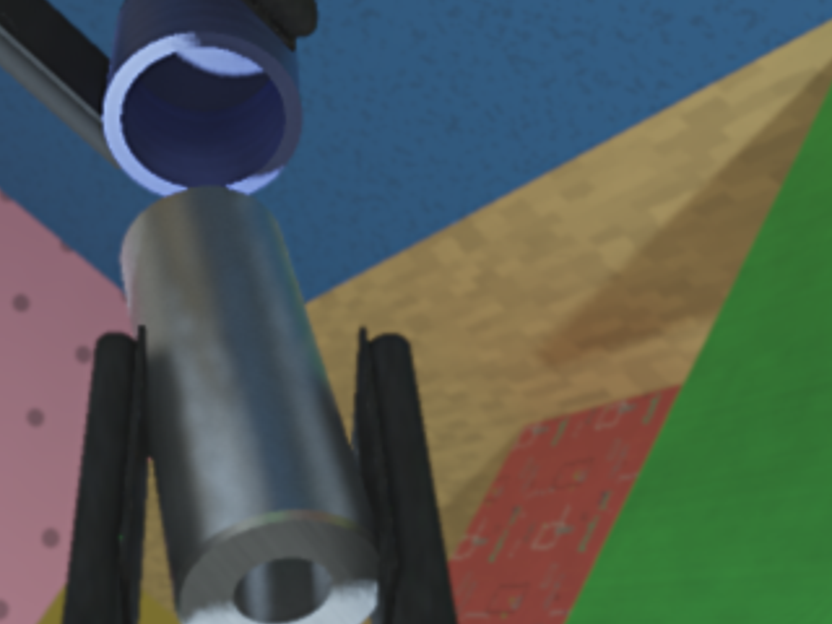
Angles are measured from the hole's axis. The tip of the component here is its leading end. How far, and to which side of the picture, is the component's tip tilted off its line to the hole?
9° to the left
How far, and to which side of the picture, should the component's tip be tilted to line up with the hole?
9° to the right
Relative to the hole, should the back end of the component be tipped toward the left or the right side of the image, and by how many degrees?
Toward the left side, 9 degrees
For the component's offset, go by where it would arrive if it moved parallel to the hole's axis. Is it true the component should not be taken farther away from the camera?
Yes
